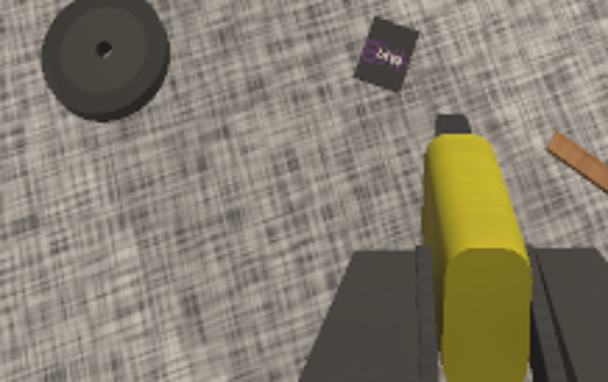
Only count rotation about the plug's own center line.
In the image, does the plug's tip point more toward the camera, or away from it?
away
